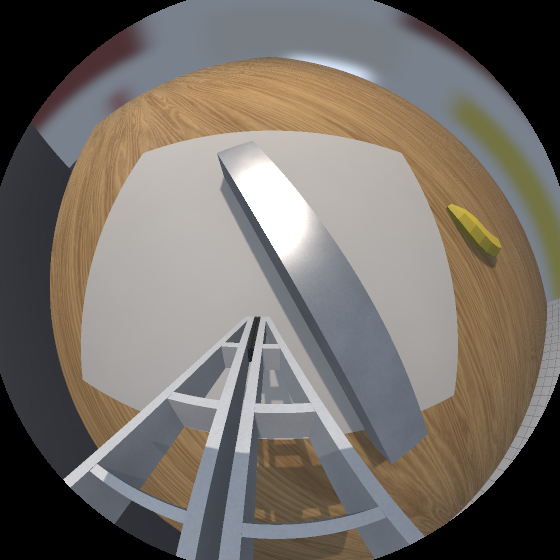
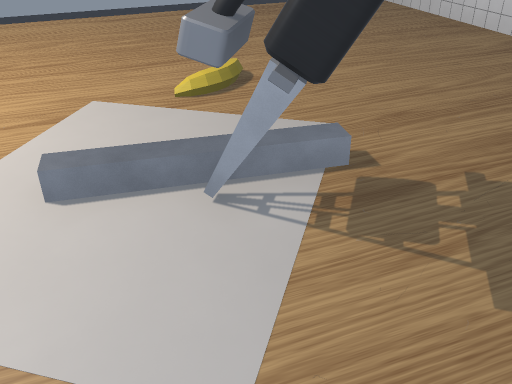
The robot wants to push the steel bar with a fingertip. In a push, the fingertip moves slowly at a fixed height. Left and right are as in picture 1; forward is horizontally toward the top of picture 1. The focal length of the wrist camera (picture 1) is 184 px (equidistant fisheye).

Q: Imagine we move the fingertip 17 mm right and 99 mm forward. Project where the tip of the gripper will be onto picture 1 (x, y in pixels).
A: (286, 182)

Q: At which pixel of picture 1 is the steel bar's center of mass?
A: (321, 287)

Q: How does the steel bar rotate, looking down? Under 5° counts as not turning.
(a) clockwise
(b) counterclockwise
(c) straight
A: a

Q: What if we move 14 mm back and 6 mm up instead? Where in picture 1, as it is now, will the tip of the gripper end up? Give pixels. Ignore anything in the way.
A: (256, 349)

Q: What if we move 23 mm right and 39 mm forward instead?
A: (299, 256)

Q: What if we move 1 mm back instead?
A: (257, 324)

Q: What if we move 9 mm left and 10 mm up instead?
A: (238, 321)

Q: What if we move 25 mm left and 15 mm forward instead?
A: (215, 294)
